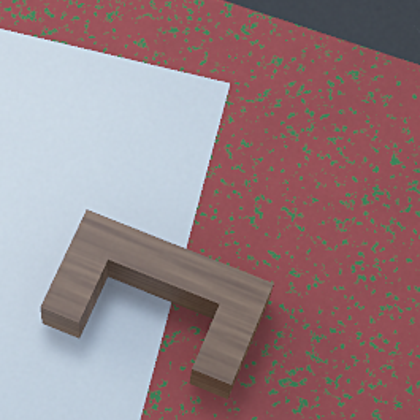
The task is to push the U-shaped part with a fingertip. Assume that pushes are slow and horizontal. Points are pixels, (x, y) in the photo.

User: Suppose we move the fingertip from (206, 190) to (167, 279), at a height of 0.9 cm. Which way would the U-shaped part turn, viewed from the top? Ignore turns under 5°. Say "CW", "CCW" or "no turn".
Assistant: no turn
